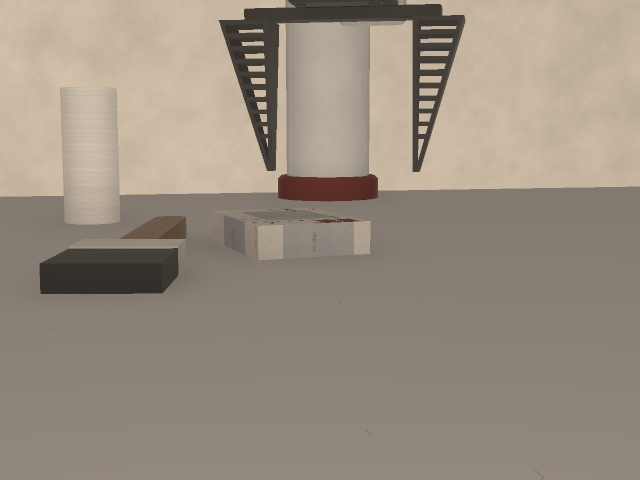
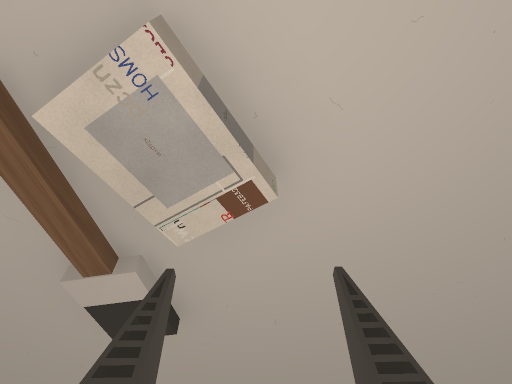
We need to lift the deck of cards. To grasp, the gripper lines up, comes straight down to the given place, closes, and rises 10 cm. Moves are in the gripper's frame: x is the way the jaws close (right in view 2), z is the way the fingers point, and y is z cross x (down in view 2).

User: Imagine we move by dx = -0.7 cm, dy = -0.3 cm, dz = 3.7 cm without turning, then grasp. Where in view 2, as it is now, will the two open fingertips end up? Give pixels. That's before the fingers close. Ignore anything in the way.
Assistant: [175, 212] and [306, 210]

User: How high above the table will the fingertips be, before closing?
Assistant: 0.6 cm

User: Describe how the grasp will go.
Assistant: A finger hits the deck of cards on the way in.

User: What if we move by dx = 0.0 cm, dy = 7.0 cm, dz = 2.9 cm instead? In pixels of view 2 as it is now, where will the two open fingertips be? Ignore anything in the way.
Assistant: [201, 307] and [308, 305]

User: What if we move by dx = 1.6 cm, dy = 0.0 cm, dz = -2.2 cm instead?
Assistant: [205, 318] and [387, 316]

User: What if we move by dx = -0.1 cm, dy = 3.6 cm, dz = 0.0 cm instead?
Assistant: [185, 319] and [321, 317]

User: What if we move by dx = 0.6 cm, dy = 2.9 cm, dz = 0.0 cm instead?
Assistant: [196, 311] and [336, 309]

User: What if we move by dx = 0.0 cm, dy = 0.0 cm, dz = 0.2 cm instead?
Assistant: [175, 268] and [332, 267]

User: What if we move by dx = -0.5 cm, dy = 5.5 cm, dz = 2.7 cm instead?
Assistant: [190, 294] and [303, 293]

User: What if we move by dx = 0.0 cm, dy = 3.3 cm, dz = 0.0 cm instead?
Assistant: [185, 316] and [323, 314]

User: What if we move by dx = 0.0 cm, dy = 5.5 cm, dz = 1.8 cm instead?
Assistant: [196, 308] and [313, 307]
